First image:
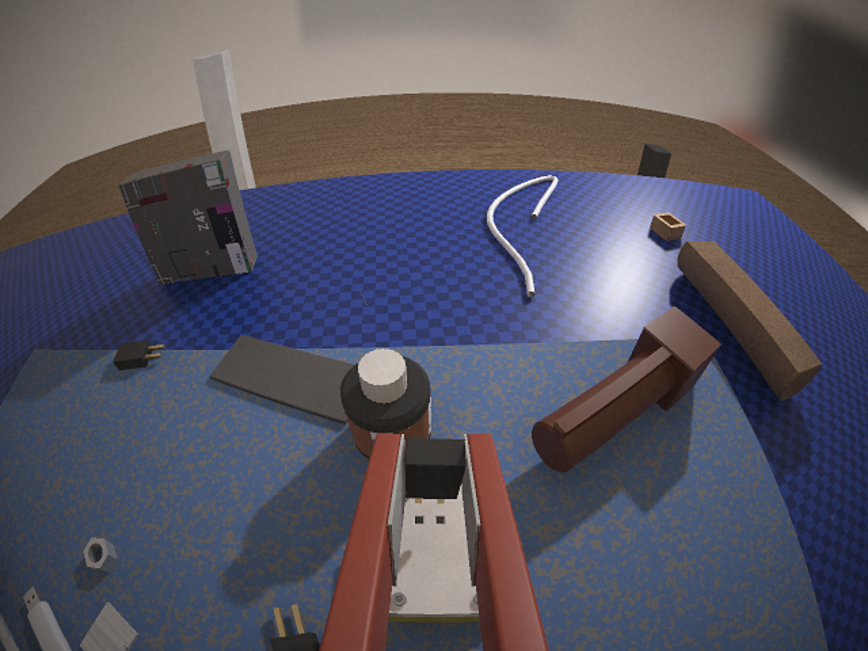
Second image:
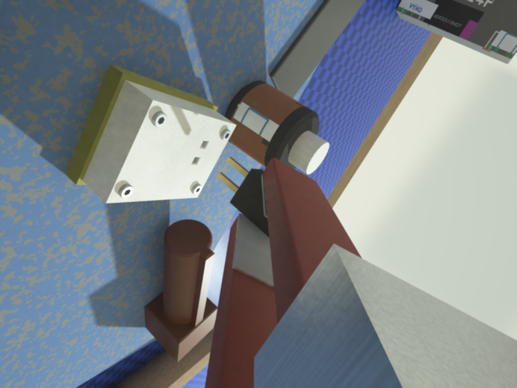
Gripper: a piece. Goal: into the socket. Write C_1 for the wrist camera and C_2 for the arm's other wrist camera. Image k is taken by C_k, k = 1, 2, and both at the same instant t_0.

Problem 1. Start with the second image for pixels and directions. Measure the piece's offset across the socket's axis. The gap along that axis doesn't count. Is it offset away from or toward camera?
Away

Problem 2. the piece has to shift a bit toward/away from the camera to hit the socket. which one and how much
toward, 3.9 mm

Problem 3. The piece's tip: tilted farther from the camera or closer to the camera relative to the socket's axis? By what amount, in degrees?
0.9 degrees closer

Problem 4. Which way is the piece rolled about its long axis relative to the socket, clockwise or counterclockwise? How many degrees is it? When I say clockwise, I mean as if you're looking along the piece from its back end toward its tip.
0.0 degrees
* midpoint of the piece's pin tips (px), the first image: (429, 500)
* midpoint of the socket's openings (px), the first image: (429, 520)
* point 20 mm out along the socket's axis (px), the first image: (429, 502)
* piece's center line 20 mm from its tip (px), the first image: (432, 478)
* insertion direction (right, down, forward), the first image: [0.00, 0.72, 0.69]
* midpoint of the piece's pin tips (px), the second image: (223, 166)
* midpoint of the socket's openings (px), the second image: (200, 152)
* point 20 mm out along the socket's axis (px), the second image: (234, 178)
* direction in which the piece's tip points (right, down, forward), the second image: [-0.72, -0.61, 0.34]
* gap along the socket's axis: 11.0 mm
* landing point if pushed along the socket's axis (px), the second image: (205, 153)
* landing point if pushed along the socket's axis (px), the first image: (429, 510)

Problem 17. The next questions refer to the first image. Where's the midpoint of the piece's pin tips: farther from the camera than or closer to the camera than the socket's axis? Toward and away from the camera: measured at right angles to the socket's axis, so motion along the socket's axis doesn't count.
farther
